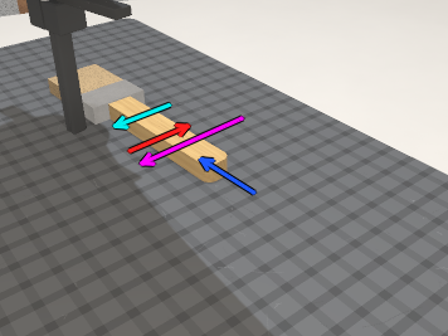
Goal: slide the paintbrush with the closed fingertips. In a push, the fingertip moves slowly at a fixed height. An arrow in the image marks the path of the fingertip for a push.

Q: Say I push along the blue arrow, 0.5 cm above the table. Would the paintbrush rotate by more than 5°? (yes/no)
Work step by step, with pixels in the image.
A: The push goes from (253, 192) to (201, 159).
In the image, it goes mostly left.
The center of mass is at (122, 108).
The push's line passes through the center of mass.
Pushing left, through the center of mass, slides it with almost no turn.
Answer: no
